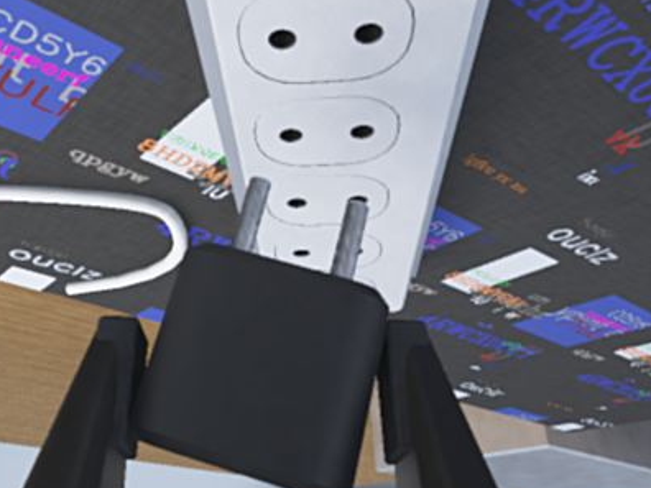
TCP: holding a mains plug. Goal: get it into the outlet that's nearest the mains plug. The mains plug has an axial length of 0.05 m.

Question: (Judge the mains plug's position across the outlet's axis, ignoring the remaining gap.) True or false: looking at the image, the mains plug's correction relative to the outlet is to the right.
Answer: True
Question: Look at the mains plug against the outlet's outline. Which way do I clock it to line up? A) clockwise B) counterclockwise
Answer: B
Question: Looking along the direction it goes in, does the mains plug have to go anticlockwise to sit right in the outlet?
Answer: Yes
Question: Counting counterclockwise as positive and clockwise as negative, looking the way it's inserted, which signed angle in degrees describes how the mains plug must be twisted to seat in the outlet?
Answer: 6°
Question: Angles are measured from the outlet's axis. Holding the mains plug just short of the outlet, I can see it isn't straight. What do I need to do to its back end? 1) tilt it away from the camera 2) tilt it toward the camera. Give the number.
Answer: 2
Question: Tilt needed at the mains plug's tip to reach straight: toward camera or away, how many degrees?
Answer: Away, 10°
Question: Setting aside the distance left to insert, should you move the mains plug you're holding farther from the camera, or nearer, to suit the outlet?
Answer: Nearer
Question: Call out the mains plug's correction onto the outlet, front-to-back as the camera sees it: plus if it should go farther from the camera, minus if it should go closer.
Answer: -1.9 mm
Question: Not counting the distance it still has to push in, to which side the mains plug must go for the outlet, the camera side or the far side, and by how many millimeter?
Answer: To the camera side, 1.9 mm.
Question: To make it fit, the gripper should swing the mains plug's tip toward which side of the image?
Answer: Left
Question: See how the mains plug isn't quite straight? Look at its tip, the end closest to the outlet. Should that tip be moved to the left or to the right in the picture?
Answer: Left
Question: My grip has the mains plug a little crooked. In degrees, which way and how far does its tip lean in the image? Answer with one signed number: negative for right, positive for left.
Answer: -16°
